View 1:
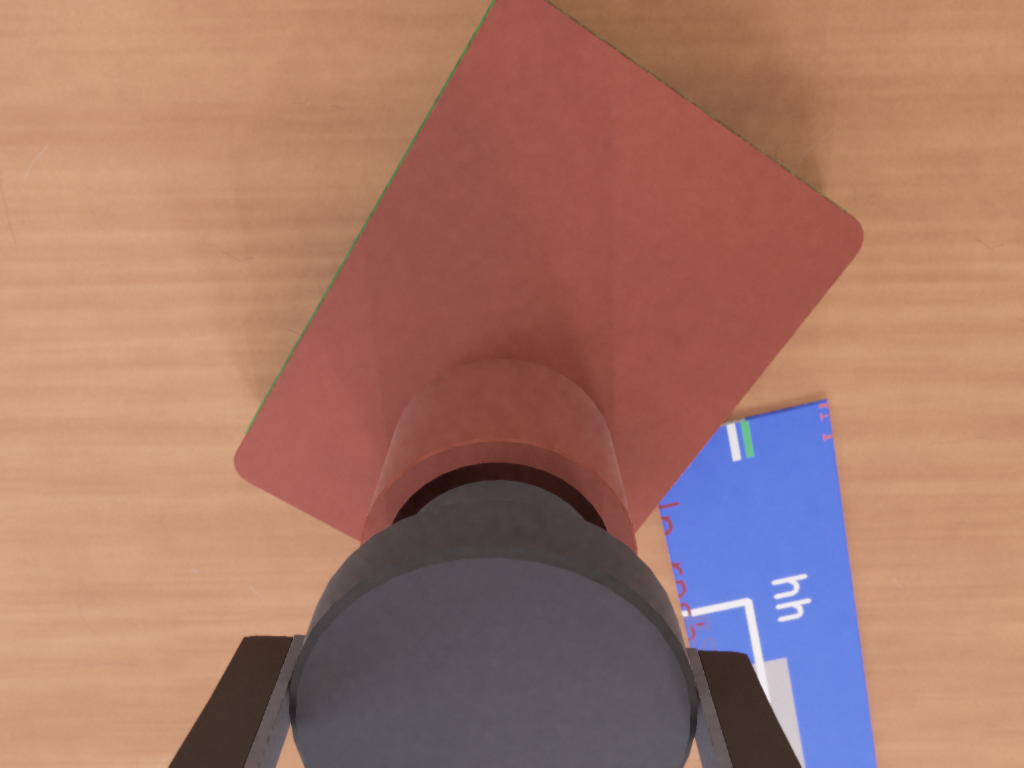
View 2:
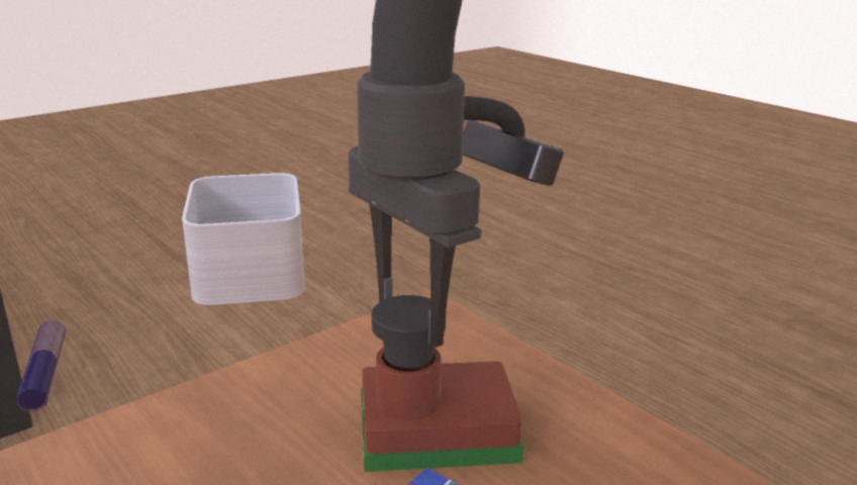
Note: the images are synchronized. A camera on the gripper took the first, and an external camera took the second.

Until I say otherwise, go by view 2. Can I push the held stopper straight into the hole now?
Yes. It's lined up and straight, so guide it straight in.
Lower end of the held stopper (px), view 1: (498, 572)
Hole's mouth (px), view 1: (498, 565)
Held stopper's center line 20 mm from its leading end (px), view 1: (495, 663)
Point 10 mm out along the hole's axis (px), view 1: (496, 606)
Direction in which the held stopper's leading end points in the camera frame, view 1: [0.01, -0.36, 0.93]
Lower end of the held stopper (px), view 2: (408, 354)
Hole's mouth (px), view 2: (408, 356)
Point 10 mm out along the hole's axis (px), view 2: (408, 343)
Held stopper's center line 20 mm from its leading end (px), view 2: (408, 326)
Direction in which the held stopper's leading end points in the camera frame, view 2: [-0.01, 0.91, 0.41]
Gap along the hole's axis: 1.8 mm
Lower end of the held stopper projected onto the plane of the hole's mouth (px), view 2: (408, 356)
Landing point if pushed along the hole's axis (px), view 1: (498, 565)
